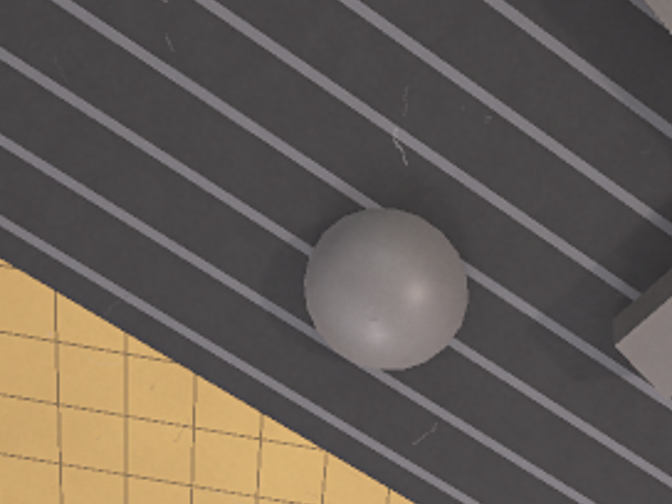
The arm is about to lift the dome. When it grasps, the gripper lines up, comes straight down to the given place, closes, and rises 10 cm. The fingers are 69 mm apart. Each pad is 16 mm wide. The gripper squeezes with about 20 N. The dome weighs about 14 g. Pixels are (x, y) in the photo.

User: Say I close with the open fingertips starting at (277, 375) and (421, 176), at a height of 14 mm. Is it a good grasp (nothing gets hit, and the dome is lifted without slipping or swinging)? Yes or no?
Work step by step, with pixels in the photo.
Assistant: Way in: clear.
The fingers overlap it by 8 mm from their tips.
They meet a corner or a slope.
That's too steep for friction to hold.
Answer: No
